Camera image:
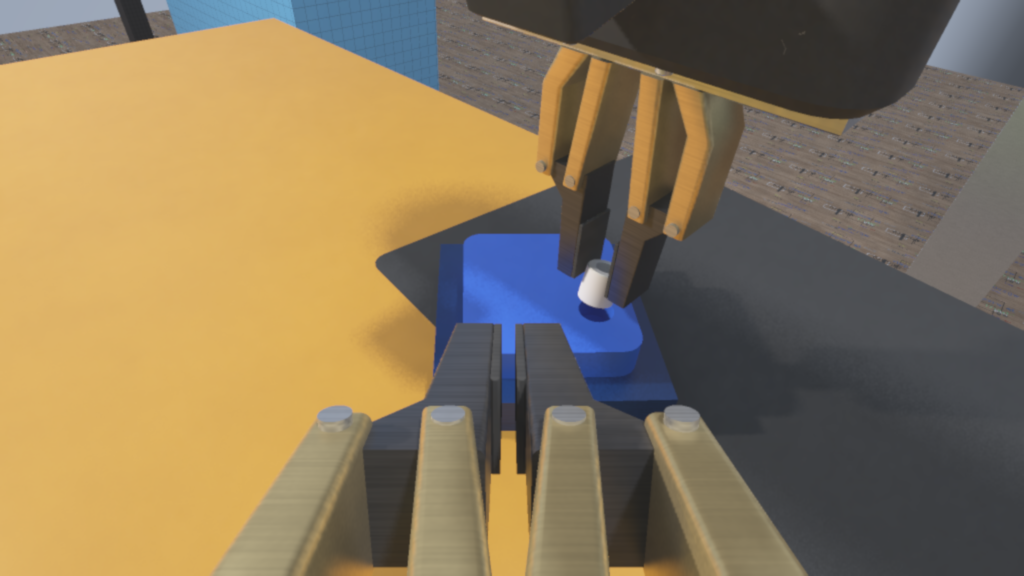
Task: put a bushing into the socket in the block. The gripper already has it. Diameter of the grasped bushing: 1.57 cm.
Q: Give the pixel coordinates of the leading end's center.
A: (595, 298)

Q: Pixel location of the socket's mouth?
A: (596, 309)

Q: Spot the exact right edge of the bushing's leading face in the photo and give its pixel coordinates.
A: (612, 303)

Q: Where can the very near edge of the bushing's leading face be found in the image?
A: (594, 306)

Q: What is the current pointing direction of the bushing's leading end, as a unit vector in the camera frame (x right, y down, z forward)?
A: [-0.21, 0.83, 0.51]

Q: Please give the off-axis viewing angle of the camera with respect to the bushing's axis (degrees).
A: 62

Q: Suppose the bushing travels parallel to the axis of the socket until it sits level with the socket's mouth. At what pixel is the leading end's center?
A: (592, 312)

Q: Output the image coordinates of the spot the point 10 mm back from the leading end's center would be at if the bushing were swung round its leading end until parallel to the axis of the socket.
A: (598, 280)

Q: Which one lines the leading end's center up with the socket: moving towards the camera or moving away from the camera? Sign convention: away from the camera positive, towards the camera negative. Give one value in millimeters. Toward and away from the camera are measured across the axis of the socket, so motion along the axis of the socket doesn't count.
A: 2.5

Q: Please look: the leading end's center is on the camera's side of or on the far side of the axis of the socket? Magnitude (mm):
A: 2.5 mm to the camera's side

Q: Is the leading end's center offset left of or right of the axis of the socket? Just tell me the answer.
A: left

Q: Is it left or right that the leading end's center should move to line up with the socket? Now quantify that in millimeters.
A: 1.4 mm right

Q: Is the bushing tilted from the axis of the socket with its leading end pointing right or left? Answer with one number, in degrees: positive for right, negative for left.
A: -7

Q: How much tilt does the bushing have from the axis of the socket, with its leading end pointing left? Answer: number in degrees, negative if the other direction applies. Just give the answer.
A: 7

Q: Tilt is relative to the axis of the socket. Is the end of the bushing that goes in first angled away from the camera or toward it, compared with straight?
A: toward

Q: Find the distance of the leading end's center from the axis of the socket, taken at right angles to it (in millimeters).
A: 2.8

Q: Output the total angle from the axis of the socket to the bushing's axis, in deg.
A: 14
